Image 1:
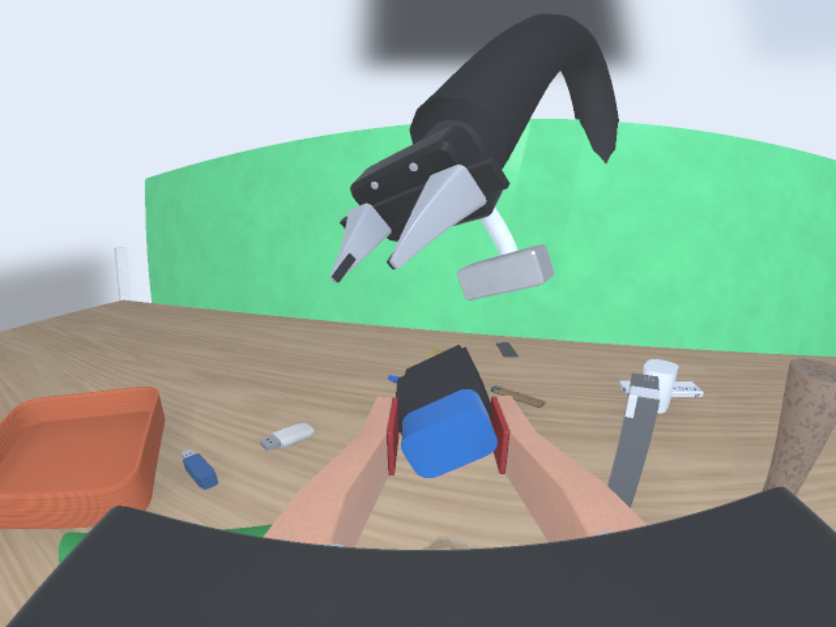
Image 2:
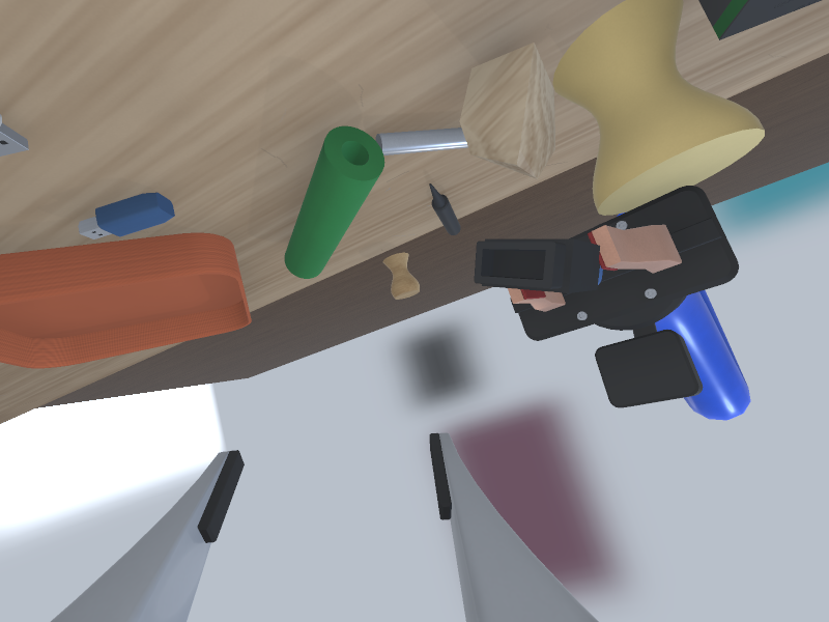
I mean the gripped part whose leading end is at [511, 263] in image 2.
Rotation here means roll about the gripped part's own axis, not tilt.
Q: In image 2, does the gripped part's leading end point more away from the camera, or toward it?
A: Toward
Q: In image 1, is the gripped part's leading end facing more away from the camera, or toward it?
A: Away
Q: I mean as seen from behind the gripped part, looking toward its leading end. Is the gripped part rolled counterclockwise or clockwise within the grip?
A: Counterclockwise
